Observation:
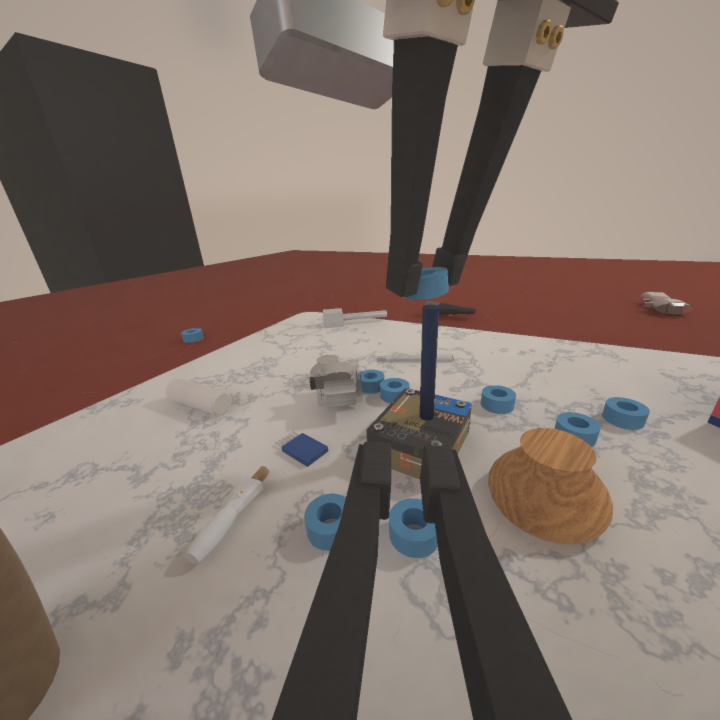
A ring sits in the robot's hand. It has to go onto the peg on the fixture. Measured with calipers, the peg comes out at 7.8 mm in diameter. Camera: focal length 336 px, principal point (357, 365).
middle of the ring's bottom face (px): (426, 293)
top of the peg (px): (430, 306)
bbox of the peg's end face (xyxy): [422, 304, 439, 309]
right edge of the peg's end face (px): (439, 306)
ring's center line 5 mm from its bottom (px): (424, 283)
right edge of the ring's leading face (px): (448, 290)
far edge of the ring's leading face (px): (426, 287)
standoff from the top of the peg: 5.6 mm
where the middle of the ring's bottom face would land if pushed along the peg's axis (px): (425, 305)
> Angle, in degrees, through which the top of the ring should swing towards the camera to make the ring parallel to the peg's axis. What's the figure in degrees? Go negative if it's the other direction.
-1.8
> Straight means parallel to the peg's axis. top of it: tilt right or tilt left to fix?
right
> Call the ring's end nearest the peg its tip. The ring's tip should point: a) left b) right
a
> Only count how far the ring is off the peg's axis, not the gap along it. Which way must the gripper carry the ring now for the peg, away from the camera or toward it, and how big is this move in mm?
Toward the camera, 3.0 mm.
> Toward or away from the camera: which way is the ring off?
Away from the camera
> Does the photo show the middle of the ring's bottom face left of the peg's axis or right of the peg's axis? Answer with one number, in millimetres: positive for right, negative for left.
-2.5
